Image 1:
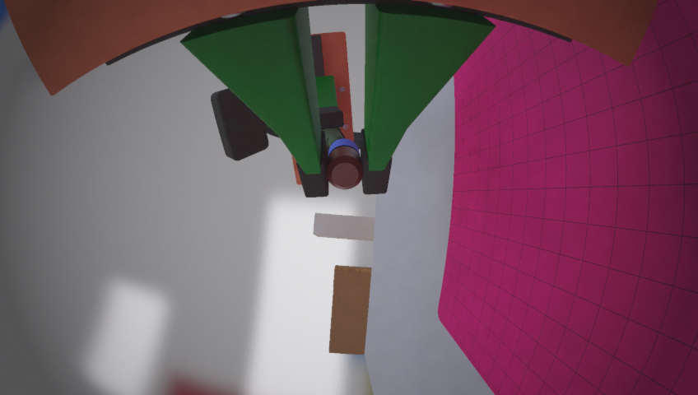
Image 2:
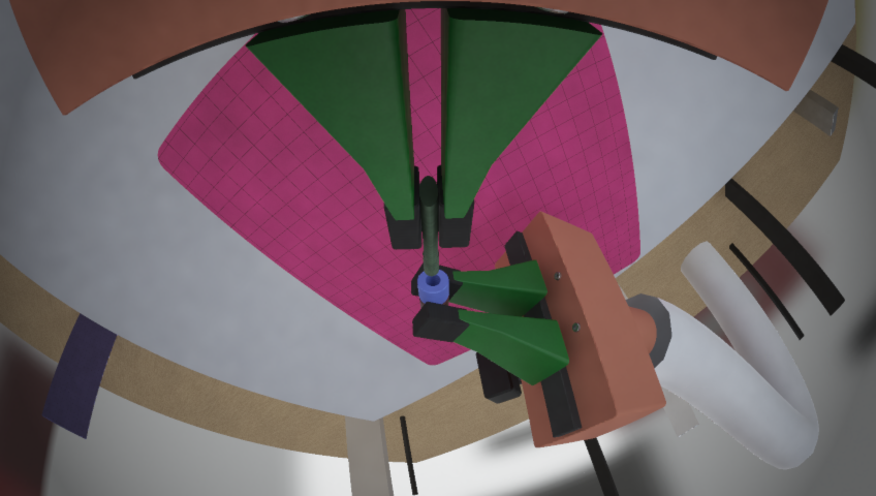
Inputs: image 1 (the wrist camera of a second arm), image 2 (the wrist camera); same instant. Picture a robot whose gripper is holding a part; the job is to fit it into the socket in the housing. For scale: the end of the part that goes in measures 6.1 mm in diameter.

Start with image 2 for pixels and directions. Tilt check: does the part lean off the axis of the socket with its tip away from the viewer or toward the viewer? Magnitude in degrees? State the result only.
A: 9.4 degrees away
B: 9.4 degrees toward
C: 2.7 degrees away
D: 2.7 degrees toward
A
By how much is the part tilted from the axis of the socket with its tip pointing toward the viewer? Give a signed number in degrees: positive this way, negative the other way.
-9.4
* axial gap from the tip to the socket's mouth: 11.3 mm
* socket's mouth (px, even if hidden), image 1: (343, 152)
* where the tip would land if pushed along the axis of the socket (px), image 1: (335, 154)
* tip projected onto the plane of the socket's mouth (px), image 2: (432, 286)
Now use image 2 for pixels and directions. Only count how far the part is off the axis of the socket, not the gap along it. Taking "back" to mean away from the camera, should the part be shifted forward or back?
back
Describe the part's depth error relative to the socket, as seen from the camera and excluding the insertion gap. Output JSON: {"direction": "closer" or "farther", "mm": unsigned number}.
{"direction": "closer", "mm": 3.6}
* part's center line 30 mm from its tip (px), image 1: (328, 131)
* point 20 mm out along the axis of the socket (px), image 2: (430, 248)
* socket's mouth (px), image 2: (432, 280)
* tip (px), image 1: (336, 146)
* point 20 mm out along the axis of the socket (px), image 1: (343, 140)
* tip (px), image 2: (431, 269)
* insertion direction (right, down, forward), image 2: [0.03, 0.69, 0.72]
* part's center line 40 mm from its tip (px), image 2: (429, 202)
